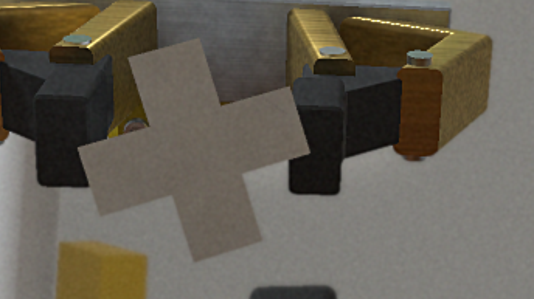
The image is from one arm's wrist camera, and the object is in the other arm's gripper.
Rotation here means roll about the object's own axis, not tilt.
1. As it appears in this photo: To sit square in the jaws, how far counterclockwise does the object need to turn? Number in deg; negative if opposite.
-19
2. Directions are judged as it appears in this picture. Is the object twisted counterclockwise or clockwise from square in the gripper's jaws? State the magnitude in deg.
counterclockwise, 19°
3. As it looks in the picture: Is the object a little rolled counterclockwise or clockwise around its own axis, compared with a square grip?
counterclockwise
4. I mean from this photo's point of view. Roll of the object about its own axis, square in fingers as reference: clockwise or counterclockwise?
counterclockwise
